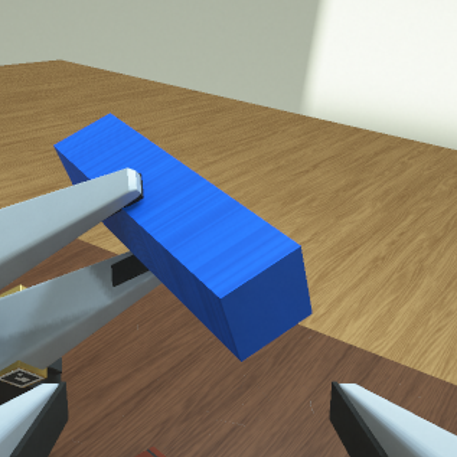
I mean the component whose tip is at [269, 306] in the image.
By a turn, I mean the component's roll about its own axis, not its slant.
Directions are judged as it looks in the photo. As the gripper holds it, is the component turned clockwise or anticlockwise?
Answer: Clockwise
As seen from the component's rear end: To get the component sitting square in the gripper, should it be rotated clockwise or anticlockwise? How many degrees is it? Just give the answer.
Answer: Clockwise, 24°
